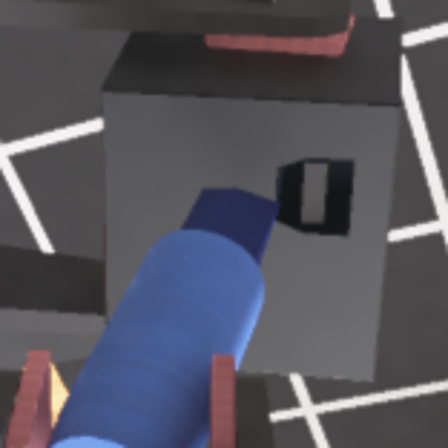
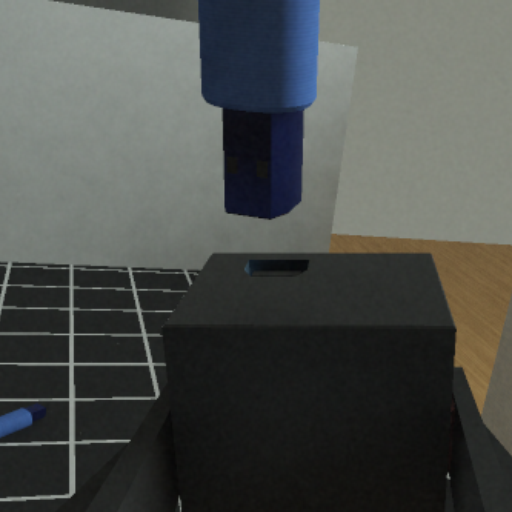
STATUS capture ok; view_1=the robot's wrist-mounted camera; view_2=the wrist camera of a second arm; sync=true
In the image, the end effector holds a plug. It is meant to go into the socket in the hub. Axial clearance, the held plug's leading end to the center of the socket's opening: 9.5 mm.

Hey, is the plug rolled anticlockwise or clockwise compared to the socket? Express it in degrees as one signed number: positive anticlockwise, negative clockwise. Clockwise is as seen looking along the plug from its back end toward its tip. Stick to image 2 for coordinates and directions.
-14
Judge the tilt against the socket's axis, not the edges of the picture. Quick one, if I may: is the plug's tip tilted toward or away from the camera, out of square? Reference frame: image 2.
Away
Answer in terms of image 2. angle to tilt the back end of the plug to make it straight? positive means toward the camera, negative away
-7°
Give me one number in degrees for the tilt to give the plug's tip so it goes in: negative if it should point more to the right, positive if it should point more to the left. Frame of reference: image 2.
-3°
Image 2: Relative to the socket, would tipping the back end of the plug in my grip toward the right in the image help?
No
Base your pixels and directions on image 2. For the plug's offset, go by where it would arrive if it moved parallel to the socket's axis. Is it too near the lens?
Yes
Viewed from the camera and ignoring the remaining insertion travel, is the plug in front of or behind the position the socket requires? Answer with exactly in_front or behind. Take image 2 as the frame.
in_front
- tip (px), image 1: (232,224)
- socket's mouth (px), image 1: (313,196)
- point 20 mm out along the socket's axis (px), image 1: (300,290)
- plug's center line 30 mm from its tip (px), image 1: (144,406)
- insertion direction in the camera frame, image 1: [0.18, -0.52, 0.84]
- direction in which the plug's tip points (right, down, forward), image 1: [0.29, -0.56, 0.78]
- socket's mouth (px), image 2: (276,268)
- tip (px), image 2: (259,207)
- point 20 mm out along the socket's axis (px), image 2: (270,107)
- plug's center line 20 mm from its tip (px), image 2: (259,21)
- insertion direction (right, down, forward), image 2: [0.01, 0.91, 0.41]
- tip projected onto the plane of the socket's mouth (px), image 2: (263,284)
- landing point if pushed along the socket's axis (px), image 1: (242,183)
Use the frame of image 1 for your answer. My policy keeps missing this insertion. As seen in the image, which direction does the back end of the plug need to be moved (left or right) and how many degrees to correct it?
Right, 6 degrees
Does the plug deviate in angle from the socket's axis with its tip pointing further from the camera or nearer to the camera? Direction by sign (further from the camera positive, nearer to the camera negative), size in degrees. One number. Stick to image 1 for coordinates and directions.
-4
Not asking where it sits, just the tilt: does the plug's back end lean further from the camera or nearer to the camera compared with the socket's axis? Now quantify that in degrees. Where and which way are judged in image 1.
further, 4°
